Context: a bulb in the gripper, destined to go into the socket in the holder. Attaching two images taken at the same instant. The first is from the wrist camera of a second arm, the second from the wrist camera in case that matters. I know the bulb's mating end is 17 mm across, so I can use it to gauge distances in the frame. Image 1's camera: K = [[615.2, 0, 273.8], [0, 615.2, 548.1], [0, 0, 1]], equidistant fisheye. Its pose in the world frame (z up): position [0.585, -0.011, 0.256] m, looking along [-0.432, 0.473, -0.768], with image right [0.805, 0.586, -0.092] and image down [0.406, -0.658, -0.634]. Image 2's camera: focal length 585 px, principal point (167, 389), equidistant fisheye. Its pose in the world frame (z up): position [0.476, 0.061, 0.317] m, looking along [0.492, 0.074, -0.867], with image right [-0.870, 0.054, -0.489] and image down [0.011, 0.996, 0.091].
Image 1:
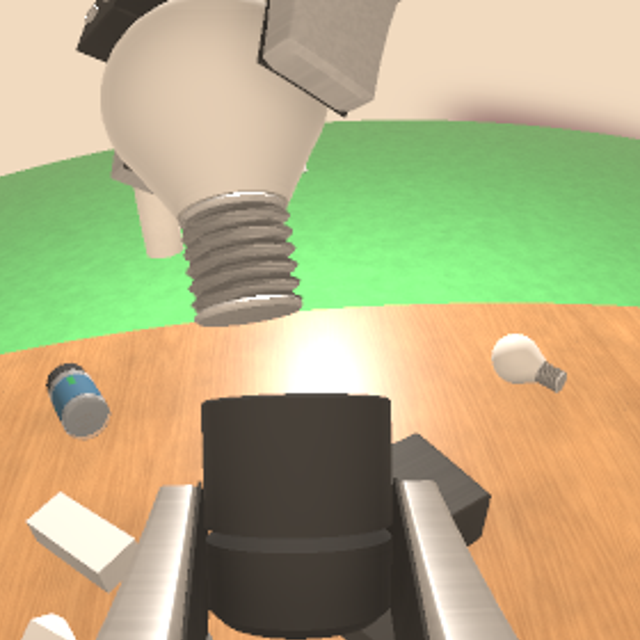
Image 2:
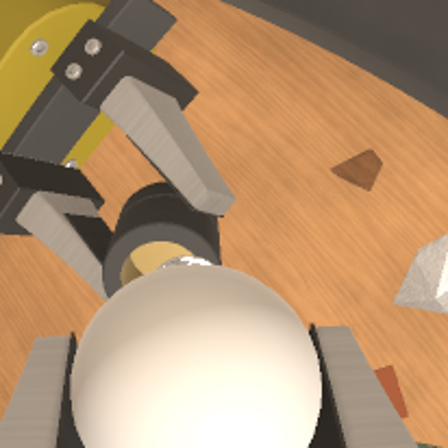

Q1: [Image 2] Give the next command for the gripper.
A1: Swing the bulb's rear end 2° left and 7° to the far side, pivoting on its leading end. Move the bulb 5.7 mm left and 4.0 mm to the far side. Then guide it straight in.

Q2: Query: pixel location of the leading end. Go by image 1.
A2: (249, 316)

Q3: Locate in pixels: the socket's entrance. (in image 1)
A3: (295, 399)

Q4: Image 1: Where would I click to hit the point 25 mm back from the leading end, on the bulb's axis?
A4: (225, 165)

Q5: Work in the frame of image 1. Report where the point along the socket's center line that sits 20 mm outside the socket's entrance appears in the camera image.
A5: (292, 266)

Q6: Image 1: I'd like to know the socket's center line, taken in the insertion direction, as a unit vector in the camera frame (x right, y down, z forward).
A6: [0.02, 0.98, 0.18]

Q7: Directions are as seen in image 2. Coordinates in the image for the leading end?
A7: (187, 292)

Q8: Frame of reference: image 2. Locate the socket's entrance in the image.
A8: (161, 278)

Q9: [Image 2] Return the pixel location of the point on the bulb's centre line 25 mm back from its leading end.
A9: (192, 348)

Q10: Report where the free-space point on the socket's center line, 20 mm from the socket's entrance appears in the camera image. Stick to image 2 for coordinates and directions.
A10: (156, 324)

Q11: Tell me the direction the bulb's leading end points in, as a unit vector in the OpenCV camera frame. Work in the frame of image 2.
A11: [0.00, -0.51, 0.86]

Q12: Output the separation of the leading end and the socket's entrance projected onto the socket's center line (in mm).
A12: 13.0 mm

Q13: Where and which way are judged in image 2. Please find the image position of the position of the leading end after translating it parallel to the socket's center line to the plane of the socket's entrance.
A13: (188, 265)

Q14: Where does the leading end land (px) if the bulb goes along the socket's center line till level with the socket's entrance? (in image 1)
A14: (251, 401)

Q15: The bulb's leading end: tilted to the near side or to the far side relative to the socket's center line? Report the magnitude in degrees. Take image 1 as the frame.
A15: far side, 2°

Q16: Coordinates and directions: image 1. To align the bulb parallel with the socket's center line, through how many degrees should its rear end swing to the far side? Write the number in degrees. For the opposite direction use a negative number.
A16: 2

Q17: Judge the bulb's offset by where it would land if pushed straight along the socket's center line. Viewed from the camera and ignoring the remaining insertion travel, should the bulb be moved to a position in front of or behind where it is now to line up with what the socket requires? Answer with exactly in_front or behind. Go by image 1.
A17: in_front
